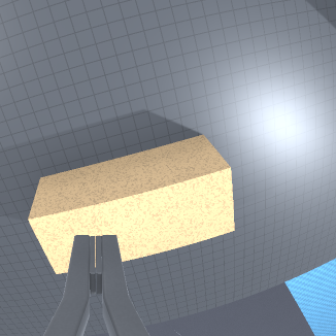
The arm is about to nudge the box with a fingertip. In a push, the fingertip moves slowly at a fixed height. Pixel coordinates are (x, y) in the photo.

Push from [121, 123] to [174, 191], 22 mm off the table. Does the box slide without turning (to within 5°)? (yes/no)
no
